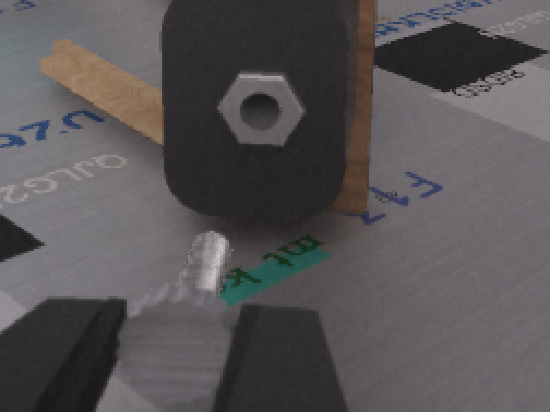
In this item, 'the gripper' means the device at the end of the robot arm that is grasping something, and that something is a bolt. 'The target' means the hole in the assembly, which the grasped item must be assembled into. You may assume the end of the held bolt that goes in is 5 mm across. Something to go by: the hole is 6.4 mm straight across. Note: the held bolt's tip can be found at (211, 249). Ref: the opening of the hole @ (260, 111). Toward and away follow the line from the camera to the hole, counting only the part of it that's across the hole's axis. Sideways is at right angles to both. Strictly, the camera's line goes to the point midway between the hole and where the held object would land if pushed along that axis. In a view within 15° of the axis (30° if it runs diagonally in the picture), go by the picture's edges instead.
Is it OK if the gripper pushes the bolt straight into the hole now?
No. Tilt the bolt's rear end 3° away from the camera, pivoting on its tip. Shift the bolt 0.8 mm towards the camera. Then guide it straight in.
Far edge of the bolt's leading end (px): (205, 266)
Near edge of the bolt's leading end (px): (218, 232)
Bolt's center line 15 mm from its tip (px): (189, 314)
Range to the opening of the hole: 17.3 cm
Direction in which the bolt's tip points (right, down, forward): [-0.05, -0.27, 0.96]
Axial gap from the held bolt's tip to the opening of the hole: 40.6 mm
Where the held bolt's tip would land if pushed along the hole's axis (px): (260, 116)
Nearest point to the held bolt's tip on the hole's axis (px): (211, 243)
